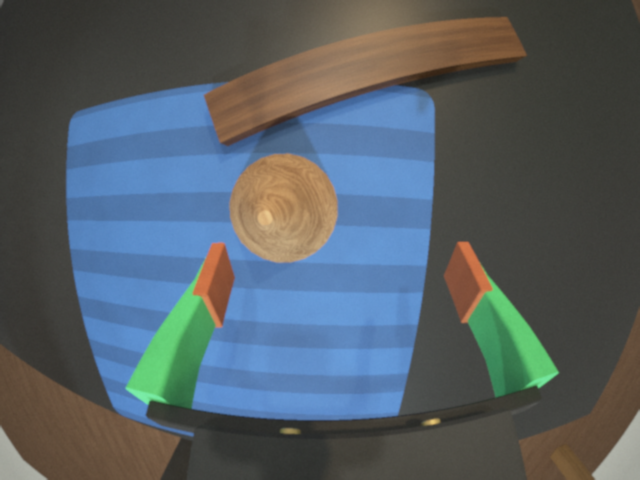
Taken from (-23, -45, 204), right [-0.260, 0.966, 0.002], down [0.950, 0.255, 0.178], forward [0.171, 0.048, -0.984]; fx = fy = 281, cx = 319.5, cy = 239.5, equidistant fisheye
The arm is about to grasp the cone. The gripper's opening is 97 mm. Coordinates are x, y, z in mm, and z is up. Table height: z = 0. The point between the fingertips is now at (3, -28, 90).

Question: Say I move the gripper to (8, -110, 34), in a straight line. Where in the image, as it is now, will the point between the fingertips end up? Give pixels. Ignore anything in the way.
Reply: (208, 212)

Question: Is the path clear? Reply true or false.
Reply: false

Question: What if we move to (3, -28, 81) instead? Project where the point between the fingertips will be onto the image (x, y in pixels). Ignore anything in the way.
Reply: (342, 256)

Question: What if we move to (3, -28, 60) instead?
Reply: (338, 246)

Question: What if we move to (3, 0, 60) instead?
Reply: (387, 259)

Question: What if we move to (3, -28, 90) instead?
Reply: (342, 261)
